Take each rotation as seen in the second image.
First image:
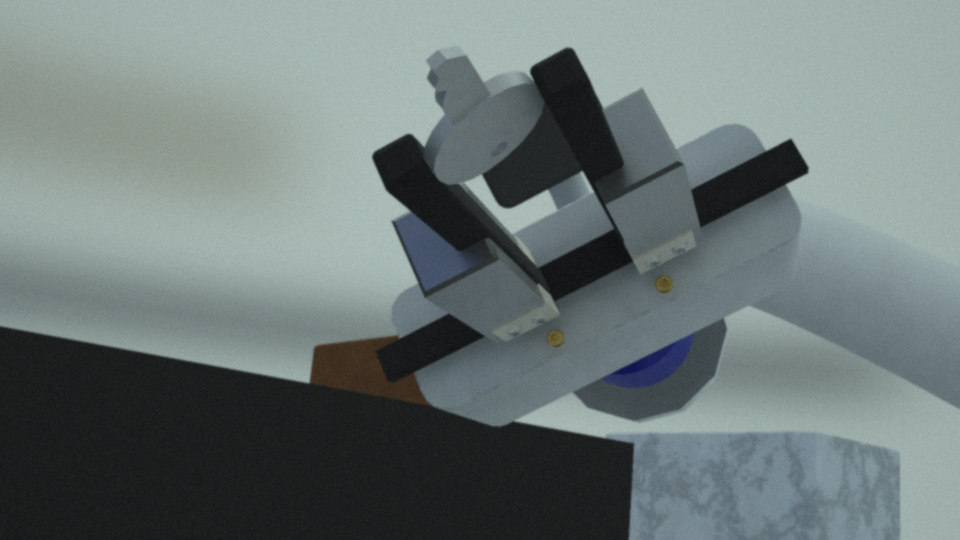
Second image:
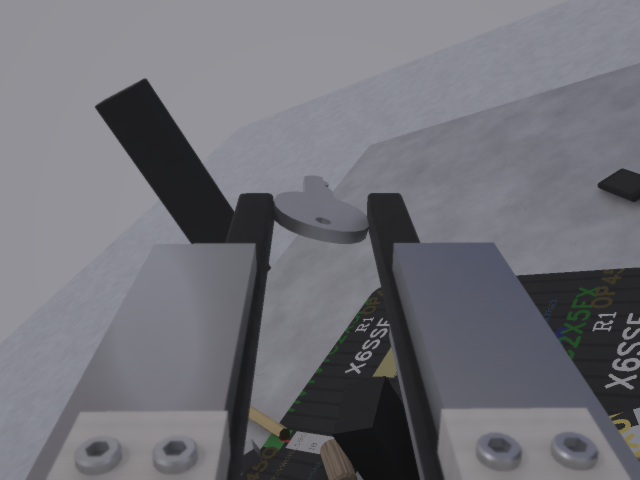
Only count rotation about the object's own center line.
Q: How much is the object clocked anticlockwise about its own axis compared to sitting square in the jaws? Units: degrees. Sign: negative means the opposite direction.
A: -13
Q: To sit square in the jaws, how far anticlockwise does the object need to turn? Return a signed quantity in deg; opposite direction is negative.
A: +13
